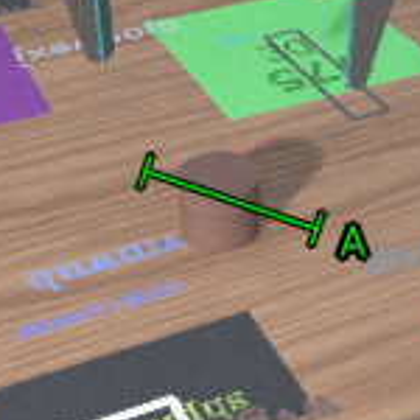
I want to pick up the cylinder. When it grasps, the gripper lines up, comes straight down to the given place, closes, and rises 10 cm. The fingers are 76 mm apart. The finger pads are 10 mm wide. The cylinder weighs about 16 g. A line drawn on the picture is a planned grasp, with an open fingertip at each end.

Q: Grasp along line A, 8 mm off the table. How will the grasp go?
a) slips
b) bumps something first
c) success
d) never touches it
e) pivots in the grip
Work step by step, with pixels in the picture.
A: Open fingertips: (145, 171) and (316, 229)
Way in: clear.
The fingers overlap it by 16 mm from their tips.
Width at the pads: 29 mm
Once gripped, the pads press on it about 10° from head-on.
Weight: about 16 g
Center of mass: (219, 201), 7 mm horizontally from the middle of where it's gripped
The pads can hold that.
Answer: c
